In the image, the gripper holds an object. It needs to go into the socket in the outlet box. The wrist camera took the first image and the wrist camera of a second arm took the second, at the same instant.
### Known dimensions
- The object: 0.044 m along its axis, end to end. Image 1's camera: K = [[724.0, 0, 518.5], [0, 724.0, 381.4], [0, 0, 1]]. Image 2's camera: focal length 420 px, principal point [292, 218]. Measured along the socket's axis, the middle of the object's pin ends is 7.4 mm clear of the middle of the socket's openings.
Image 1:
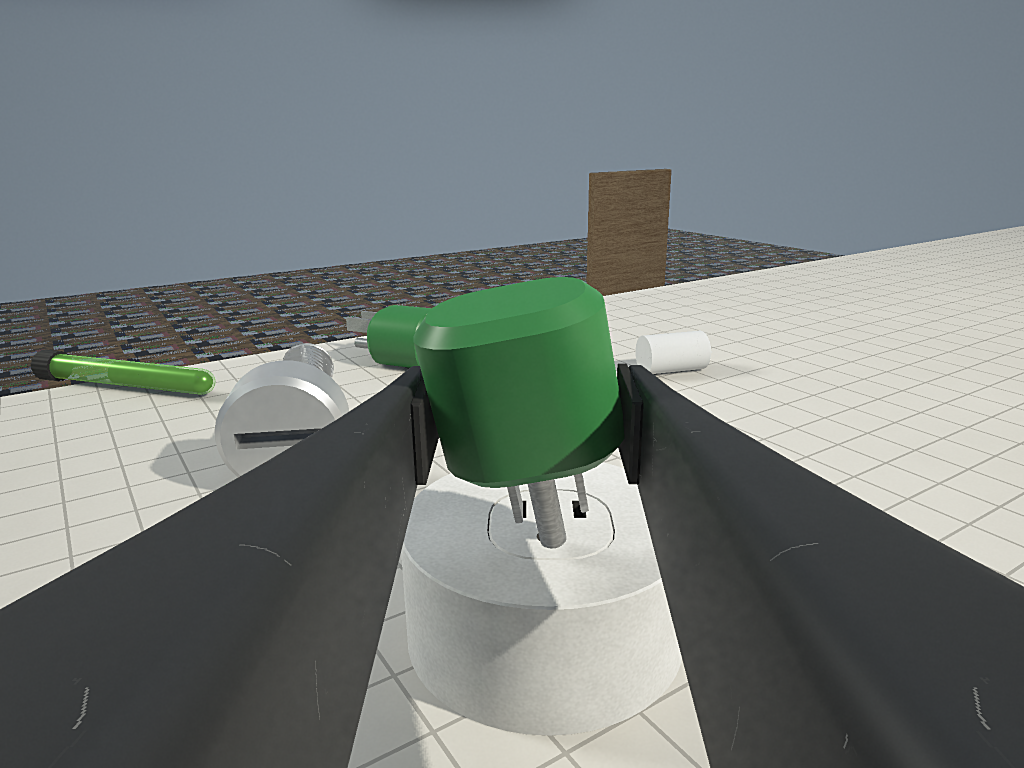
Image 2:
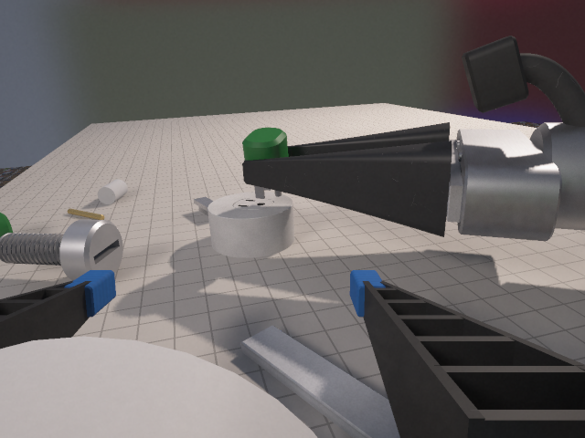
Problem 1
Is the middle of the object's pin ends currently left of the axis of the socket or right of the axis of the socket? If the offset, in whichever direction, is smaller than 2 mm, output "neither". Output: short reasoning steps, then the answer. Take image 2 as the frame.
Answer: Lower end at [270, 194], socket at [253, 203]
Gap along the axis ≈ 7.4 mm
Pushed straight in, it lands at [271, 204]
Its miss has a component of 17.6 px right
Scale that way ≈ 1.41 px/mm
Offset = 17.6 / 1.41 = 12.5 mm
So: right
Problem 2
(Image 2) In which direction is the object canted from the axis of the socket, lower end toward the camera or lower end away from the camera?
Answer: away
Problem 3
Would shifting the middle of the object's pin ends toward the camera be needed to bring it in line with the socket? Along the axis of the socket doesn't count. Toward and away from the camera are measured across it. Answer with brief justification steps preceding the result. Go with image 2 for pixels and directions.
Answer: Image 2: lower end at [270, 194], socket at [253, 203]
Image 1: lower end at [552, 524], socket at [550, 521]
Let g be the gap along the axis, d the offset away from image 2's camera, and s the offset to the right in image 2
s ≈ 12.5 mm
In image 2 it looks 5.2 mm out along the axis: 0.95 g + 0.31 d - 0.01 s = 5.2
In image 1 it looks 0.5 mm across the axis (right is positive): 0.9 d + 0.43 s = 0.5
Solving: g = 7.4 mm, d = -5.4 mm
So: no
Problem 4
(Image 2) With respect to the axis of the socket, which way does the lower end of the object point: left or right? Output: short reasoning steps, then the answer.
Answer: Lower end at [270, 194]
30 mm back along its center line: [266, 155]
If it were straight, that would be at [267, 152]
The difference has a component of 1.8 px left
At about 1.5 px/mm, that's 1.8 / 1.5 = 1.2 mm
Its back end leans asin(1.2 / 30) = 2° that way, so its lower end points right
So: right
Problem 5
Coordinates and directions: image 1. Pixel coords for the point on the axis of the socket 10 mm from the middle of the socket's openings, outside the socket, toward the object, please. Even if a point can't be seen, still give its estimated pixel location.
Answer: [550, 478]
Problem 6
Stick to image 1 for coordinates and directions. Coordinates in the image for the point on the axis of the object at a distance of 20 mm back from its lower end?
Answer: [532, 430]
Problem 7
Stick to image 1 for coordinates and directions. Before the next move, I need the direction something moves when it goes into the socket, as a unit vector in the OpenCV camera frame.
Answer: [0.01, 0.94, 0.34]
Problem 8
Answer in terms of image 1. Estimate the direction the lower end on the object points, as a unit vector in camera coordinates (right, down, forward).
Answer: [0.20, 0.91, 0.36]
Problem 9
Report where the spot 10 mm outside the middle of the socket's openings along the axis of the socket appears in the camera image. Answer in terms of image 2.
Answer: [252, 190]
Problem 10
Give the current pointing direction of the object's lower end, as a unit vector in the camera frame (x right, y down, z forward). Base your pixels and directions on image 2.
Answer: [0.06, 0.85, 0.52]
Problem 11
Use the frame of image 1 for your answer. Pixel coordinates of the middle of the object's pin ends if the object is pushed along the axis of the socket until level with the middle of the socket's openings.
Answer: [552, 558]
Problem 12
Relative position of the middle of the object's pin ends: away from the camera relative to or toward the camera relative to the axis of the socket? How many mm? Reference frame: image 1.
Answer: 13.6 mm toward
